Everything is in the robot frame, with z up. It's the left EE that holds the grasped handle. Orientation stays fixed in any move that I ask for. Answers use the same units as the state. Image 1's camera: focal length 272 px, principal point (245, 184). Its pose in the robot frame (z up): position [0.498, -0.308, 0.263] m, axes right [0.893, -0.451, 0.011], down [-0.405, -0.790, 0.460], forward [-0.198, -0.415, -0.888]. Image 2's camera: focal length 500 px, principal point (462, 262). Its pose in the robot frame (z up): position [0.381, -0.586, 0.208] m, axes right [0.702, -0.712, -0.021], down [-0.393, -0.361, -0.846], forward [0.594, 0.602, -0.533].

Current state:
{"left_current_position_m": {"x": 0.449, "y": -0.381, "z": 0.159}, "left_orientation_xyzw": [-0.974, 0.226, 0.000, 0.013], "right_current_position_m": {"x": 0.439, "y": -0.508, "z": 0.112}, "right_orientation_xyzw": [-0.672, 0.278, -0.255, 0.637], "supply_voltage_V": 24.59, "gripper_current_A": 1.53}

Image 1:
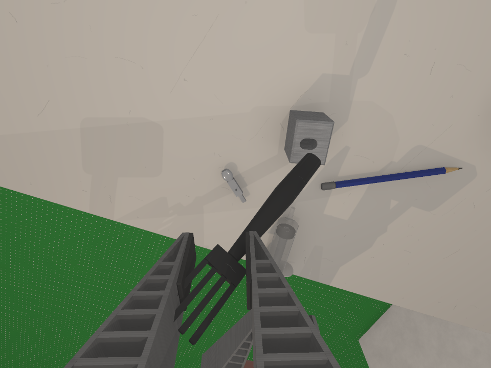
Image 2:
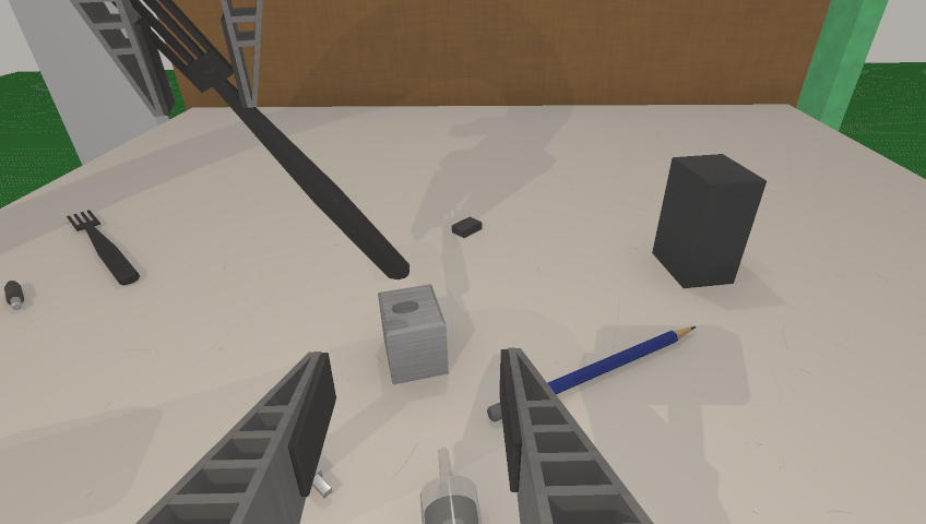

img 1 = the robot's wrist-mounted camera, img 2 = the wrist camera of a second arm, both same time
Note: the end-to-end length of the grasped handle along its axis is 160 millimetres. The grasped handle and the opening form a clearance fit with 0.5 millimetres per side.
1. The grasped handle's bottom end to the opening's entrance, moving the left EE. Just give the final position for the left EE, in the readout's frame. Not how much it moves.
{"x": 0.451, "y": -0.378, "z": 0.135}
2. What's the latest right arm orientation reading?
[-0.672, 0.278, -0.255, 0.637]
